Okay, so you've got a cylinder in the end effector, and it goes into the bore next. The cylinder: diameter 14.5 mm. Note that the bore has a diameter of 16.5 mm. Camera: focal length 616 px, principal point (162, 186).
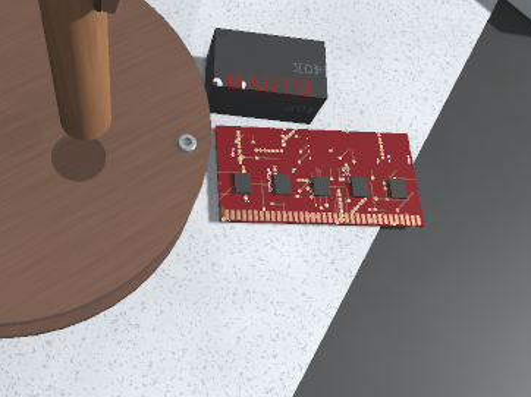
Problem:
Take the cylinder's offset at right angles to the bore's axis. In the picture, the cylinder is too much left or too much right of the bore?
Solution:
Too much right
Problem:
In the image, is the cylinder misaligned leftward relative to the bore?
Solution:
No
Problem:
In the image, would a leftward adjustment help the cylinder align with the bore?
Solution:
Yes
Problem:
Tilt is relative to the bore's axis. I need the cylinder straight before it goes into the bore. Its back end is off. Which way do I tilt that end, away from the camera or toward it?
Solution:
Toward the camera.
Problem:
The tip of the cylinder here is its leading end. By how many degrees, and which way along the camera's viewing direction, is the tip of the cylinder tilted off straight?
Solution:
2° toward the camera
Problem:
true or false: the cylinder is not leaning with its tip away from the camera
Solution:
true
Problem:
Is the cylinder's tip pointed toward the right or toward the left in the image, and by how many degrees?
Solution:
Toward the right, 3°
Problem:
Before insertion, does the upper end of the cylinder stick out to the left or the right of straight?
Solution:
left
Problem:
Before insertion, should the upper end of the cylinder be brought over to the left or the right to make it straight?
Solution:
right
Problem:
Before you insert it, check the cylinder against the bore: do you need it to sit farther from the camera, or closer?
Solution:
Closer
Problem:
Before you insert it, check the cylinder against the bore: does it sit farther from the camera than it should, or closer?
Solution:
Farther
